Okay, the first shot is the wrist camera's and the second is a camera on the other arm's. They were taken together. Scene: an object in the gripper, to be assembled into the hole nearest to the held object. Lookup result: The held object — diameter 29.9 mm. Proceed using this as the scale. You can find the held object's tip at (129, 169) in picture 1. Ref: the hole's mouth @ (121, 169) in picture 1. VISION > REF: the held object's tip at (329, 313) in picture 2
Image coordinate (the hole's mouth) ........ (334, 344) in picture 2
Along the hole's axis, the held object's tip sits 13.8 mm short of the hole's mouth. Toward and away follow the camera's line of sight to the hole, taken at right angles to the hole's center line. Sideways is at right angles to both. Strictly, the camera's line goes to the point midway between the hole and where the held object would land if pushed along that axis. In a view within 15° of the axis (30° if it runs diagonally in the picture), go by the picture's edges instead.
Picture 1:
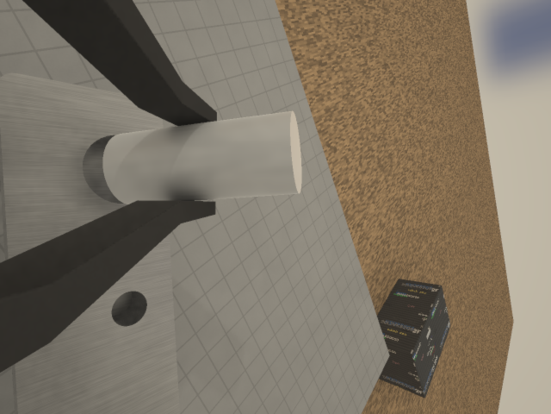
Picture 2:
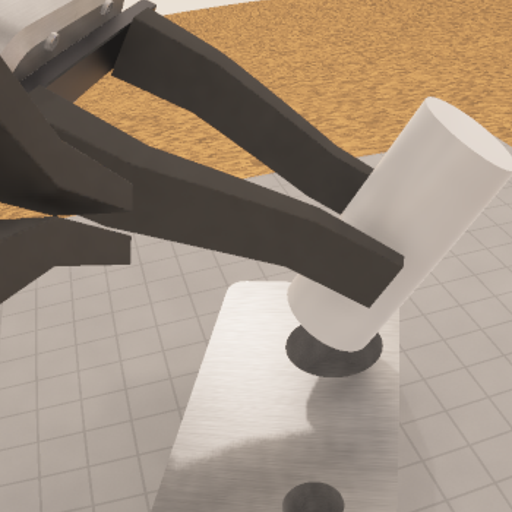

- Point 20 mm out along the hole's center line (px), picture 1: (137, 163)
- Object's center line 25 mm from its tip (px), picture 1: (183, 164)
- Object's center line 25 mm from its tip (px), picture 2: (375, 256)
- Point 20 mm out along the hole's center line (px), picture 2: (332, 293)
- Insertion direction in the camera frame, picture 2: [0.10, 0.80, 0.58]
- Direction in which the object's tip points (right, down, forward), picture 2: [-0.46, 0.66, 0.60]
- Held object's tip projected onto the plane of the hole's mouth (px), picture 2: (330, 348)
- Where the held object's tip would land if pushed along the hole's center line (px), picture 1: (119, 173)
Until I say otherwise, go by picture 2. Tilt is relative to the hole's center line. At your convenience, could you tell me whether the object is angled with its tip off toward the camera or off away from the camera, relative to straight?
Away
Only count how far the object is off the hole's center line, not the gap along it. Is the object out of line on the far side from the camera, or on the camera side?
On the camera side, 1.6 mm.
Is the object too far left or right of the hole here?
left
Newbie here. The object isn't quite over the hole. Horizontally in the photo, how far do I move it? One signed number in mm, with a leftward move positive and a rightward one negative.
-1.3 mm
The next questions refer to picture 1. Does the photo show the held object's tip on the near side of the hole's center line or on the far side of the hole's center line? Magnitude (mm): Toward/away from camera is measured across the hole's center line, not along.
1.7 mm to the near side
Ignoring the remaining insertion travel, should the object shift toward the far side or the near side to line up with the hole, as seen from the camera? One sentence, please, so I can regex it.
It should shift toward the far side.
